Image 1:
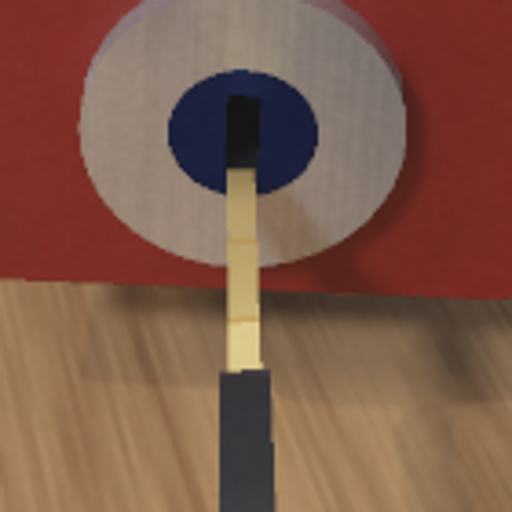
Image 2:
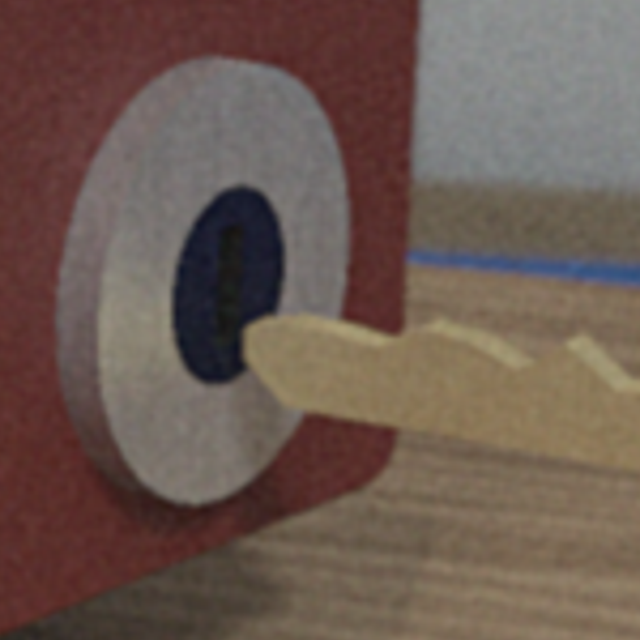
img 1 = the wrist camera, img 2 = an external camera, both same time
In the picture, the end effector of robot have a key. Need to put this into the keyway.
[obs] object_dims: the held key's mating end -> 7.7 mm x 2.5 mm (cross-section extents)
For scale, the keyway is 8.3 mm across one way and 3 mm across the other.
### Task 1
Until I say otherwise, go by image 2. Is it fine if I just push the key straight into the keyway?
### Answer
No. Turn the key 3° clockwise, as seen from its back end. Shift the key 3.2 mm toward the top of the picture and 1.0 mm toward the viewer. Then guide it straight in.
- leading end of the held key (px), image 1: (241, 180)
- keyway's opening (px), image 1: (243, 134)
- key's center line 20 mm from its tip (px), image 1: (243, 329)
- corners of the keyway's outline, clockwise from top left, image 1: (228, 94), (261, 96), (257, 173), (224, 171)
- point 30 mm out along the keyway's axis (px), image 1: (231, 367)
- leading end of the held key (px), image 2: (255, 339)
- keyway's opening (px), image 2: (229, 285)
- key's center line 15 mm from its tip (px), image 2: (453, 373)
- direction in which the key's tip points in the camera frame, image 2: [-0.83, -0.17, 0.54]
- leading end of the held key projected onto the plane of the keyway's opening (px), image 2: (227, 333)
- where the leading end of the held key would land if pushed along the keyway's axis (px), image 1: (241, 165)
